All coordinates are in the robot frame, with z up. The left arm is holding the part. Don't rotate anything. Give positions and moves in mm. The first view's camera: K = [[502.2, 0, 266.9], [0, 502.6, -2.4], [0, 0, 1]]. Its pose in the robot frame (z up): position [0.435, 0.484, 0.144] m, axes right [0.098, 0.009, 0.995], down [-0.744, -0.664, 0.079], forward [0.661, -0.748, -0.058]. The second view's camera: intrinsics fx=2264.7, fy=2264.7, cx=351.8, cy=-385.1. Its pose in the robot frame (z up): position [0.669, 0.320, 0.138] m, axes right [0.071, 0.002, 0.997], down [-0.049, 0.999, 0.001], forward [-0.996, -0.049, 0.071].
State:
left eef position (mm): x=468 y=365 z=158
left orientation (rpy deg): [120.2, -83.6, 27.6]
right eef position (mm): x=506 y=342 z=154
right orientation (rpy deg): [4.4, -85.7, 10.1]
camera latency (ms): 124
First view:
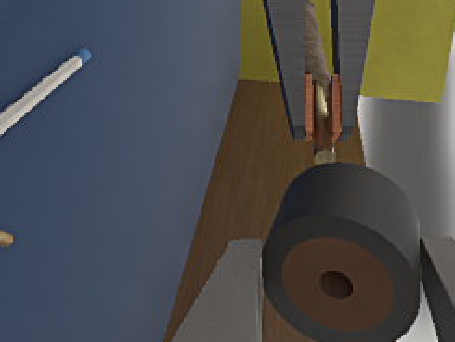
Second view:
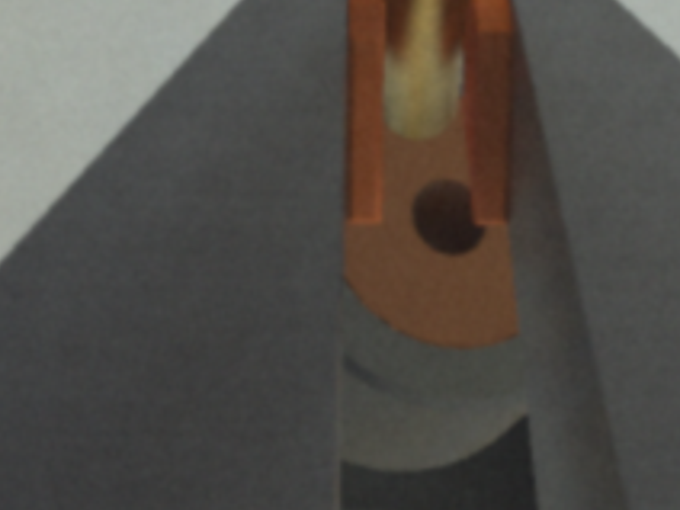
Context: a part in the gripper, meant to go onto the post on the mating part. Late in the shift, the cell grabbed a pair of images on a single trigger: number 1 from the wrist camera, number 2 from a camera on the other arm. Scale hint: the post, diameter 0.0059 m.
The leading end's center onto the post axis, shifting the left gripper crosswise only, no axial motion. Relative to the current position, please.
x=0 y=0 z=-3

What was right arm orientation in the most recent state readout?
[4.4, -85.7, 10.1]
